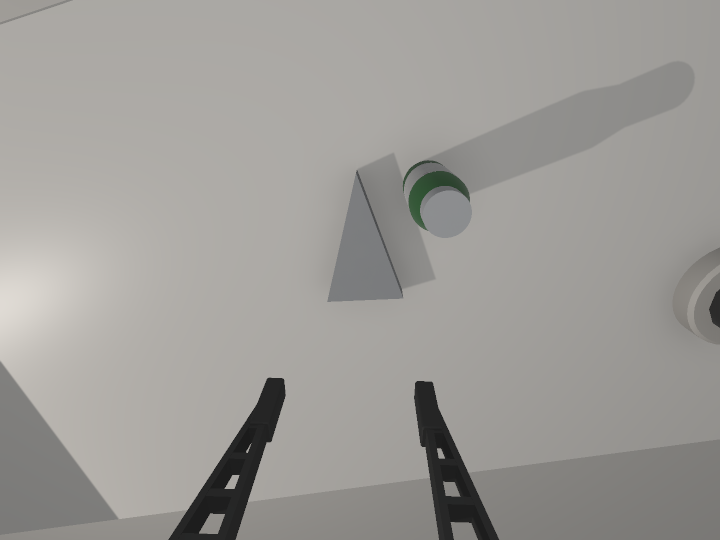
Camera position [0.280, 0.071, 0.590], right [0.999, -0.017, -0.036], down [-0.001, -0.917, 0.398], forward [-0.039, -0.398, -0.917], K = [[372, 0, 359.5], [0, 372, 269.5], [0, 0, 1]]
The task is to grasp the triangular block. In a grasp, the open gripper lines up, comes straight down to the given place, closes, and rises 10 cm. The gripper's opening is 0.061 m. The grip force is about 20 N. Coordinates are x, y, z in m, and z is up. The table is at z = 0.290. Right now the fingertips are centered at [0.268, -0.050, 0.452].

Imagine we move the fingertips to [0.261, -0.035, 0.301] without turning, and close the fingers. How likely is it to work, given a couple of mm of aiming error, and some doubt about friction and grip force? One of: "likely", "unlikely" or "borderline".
borderline

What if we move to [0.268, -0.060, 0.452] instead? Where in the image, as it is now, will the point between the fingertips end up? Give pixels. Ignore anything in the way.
[350, 404]

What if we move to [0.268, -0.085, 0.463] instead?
[350, 461]

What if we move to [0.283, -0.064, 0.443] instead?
[380, 399]

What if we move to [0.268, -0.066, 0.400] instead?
[355, 350]
